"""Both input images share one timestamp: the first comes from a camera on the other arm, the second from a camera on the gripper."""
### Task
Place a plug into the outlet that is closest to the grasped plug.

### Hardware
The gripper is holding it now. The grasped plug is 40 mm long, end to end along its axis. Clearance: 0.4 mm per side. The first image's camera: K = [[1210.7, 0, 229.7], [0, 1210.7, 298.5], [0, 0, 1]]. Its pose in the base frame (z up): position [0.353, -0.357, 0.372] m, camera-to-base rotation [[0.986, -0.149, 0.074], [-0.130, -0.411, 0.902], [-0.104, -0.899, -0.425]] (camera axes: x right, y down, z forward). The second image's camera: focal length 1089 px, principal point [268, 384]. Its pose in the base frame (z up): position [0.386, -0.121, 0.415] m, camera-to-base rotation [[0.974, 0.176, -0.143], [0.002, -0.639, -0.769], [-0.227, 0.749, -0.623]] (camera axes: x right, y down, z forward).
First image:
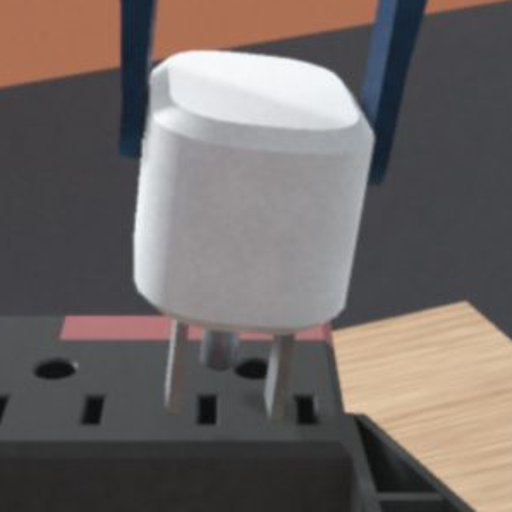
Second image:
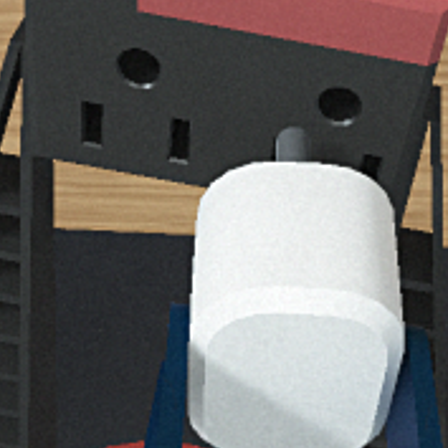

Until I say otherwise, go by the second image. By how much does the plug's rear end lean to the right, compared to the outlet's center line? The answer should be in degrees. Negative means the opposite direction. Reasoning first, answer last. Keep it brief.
Tip at [290, 171]
30 mm back along its center line: [291, 333]
If it were straight, that would be at [263, 328]
The difference has a component of 28.7 px to the right
At about 8.05 px/mm, that's 28.7 / 8.05 = 3.6 mm
Its rear end leans asin(3.6 / 30) = 7° that way, so its tip points to the left
Answer: +7
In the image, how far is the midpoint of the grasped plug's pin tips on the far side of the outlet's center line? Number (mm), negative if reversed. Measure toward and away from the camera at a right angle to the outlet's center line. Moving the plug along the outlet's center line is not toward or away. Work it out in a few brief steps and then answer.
The second image: tip at [290, 171], outlet at [331, 140]
The first image: tip at [219, 386], outlet at [256, 389]
Let g be the gap along the axis, d the offset away from the second image's camera, and s the offset to the right in the second image
s ≈ -5.0 mm
In the second image it looks 5.0 mm out along the axis: 0.62 g + 0.78 d + 0.02 s = 5.0
In the first image it looks 0.4 mm out along the axis: 0.87 g - 0.49 d + 0.03 s = 0.4
Solving: g = 3.0 mm, d = 4.2 mm
Answer: +4.2
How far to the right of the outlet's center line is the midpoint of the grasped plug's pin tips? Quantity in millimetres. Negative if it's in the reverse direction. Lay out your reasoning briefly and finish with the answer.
Tip at [290, 171], outlet at [331, 140]
Gap along the axis ≈ 3.0 mm
Pushed straight in, it lands at [292, 158]
Its miss has a component of 35.1 px to the left
Scale that way ≈ 7.07 px/mm
Offset = 35.1 / 7.07 = 5.0 mm
Answer: -5.0
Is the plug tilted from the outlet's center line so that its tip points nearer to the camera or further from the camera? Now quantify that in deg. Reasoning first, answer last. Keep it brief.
Tip at [290, 171]
30 mm back along its center line: [291, 333]
If it were straight, that would be at [263, 328]
The difference has a component of 1.5 px further from the camera
At about 5.34 px/mm, that's 1.5 / 5.34 = 0.3 mm
Its rear end leans asin(0.3 / 30) = 1° that way, so its tip points nearer to the camera
Answer: Nearer, 1°
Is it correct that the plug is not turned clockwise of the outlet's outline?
Yes
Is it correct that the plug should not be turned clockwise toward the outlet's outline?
No
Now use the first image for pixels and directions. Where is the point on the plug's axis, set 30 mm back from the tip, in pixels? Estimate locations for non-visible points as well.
[249, 166]
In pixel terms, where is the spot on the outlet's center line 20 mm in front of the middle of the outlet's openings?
[257, 251]
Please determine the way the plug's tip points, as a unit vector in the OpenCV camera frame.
[-0.12, 0.90, 0.43]
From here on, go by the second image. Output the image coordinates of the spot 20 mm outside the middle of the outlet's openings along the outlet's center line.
[317, 238]
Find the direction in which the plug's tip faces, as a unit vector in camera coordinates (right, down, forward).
[0.01, -0.79, 0.61]
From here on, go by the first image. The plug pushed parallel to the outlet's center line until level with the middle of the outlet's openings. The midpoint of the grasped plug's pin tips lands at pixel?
[219, 406]
